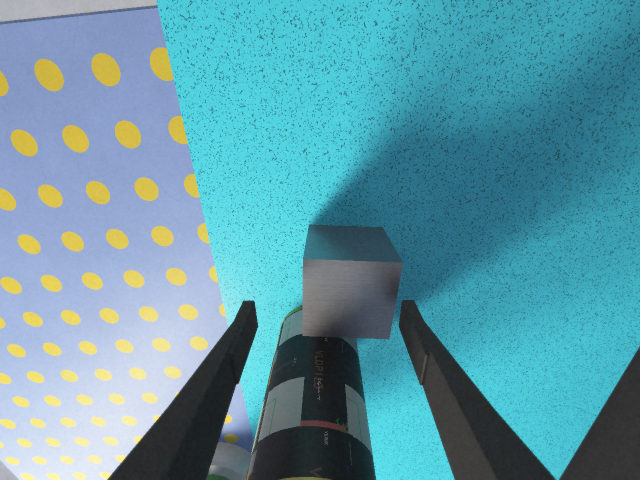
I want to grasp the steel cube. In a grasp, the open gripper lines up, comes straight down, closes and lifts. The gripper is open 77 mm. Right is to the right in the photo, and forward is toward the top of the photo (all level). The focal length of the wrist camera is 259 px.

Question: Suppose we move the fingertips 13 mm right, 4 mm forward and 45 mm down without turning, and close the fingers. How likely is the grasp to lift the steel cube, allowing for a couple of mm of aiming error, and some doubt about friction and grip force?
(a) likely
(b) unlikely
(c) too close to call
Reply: a
